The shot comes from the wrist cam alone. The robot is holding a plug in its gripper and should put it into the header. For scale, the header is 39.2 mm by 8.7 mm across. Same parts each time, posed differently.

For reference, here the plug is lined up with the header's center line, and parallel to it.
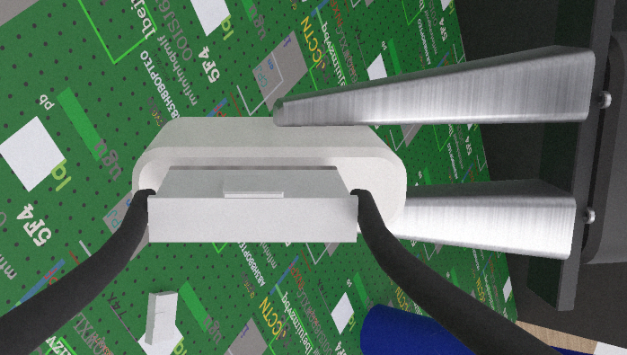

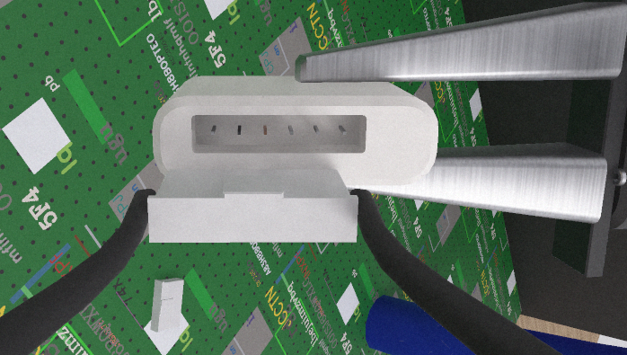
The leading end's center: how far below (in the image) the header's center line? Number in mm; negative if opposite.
12.2
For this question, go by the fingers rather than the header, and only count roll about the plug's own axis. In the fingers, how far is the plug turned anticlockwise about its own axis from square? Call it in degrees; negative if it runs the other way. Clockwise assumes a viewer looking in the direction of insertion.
0
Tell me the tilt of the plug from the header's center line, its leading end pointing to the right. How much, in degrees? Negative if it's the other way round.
0
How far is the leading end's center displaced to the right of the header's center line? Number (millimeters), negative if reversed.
-5.8
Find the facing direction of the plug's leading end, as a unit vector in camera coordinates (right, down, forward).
[0.00, -0.25, 0.97]

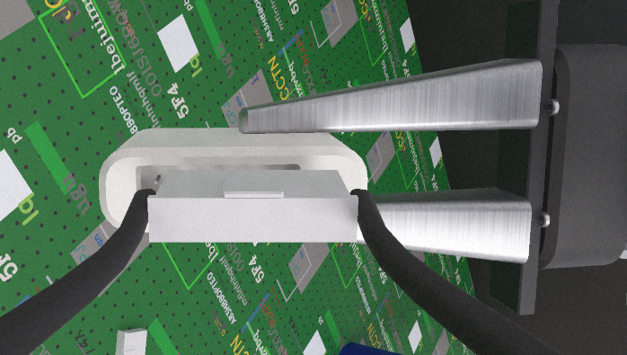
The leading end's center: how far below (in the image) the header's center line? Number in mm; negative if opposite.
-0.2
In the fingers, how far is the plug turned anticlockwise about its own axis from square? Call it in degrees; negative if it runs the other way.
0
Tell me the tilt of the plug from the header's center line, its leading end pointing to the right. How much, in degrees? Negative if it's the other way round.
3
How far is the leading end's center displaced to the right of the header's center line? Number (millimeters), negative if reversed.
8.0
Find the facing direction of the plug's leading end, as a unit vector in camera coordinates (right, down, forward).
[0.00, -0.25, 0.97]

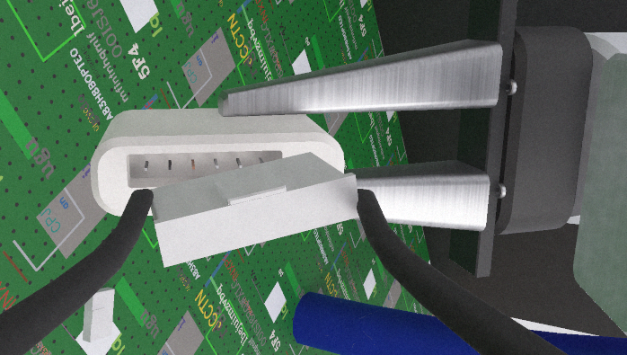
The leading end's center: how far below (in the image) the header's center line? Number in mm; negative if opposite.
0.2
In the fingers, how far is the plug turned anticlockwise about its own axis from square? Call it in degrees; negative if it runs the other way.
10
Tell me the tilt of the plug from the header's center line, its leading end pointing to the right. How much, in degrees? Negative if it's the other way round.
-8
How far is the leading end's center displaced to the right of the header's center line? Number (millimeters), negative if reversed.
5.8
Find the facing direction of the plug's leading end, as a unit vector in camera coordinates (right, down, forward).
[-0.25, -0.25, 0.93]

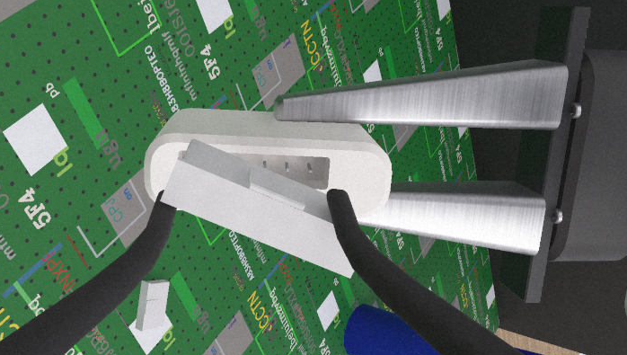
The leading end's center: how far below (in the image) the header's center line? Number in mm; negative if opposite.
-0.9
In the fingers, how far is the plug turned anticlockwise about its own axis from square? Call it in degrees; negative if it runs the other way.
-23
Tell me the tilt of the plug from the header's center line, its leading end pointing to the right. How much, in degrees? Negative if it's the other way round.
0
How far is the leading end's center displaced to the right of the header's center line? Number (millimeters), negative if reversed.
2.4
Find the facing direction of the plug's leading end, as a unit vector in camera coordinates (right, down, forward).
[0.00, -0.25, 0.97]

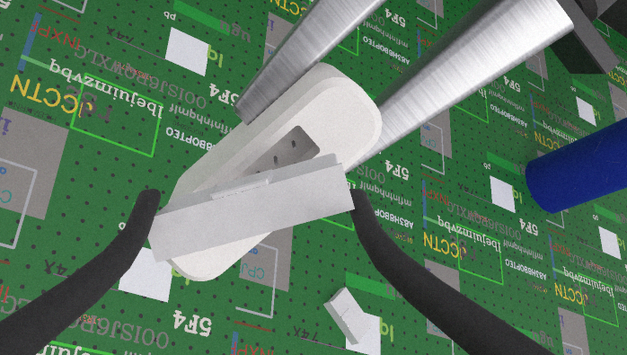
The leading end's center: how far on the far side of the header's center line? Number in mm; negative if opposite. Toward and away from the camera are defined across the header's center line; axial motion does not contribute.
-1.9
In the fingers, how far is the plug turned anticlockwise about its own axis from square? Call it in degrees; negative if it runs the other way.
17
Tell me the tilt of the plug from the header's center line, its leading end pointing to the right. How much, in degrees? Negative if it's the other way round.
6
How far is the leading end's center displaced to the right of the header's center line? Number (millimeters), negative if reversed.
2.2
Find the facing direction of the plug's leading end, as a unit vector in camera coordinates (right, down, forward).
[0.10, -0.14, 0.98]

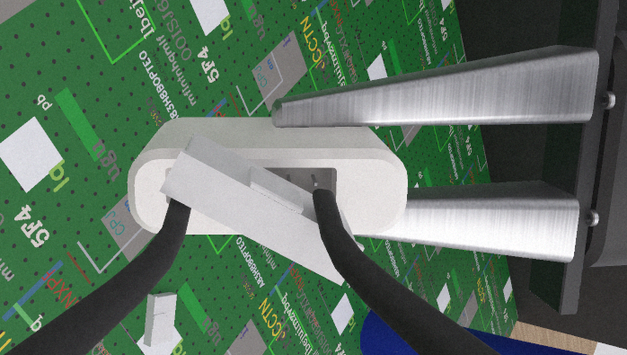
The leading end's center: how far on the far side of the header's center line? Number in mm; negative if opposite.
0.3
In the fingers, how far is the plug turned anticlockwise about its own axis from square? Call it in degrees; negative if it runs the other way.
-29
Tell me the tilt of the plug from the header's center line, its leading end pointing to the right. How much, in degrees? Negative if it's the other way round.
0
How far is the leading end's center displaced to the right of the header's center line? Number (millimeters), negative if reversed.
2.5
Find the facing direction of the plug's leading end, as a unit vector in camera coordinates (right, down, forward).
[0.00, -0.25, 0.97]

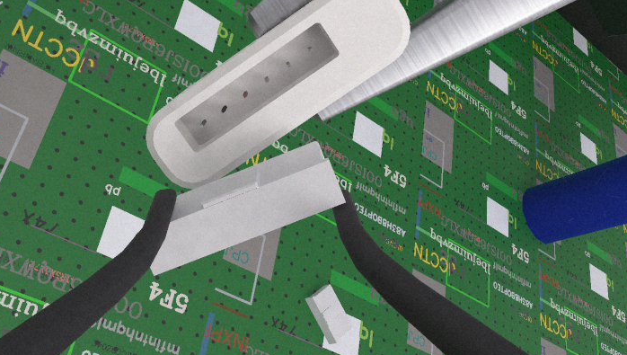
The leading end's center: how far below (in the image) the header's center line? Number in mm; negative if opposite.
22.6
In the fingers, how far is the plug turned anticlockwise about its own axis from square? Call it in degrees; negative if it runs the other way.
22
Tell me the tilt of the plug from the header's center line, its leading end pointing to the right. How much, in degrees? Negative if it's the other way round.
1
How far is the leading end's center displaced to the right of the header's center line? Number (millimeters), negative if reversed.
-2.6
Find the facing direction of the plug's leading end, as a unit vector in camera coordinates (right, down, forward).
[0.03, -0.23, 0.97]
